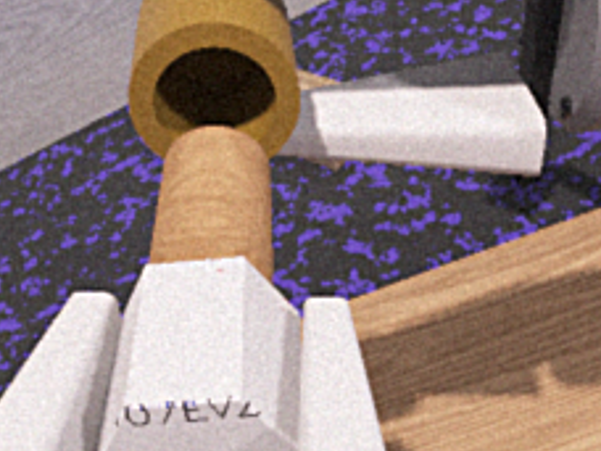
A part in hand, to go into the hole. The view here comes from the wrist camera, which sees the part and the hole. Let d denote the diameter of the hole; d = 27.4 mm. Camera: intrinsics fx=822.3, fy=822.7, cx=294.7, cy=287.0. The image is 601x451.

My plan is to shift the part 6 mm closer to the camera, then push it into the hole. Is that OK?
No. Tilt the part's back end 3° right, pivoting on its leading end. Then make that move, and push it straight in.
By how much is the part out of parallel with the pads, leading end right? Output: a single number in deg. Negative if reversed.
-4
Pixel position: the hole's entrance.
(215, 104)
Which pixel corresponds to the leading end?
(217, 167)
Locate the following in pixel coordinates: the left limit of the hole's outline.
(153, 103)
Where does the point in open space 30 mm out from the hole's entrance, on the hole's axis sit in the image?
(216, 184)
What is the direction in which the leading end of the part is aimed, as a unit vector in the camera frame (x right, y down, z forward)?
[-0.03, -0.67, 0.74]
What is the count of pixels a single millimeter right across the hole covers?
4.5
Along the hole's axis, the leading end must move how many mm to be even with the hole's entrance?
16 mm
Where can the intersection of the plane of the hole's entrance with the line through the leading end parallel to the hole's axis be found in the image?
(216, 126)
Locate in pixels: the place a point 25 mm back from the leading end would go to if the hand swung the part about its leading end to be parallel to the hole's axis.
(218, 243)
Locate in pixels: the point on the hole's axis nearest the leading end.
(216, 144)
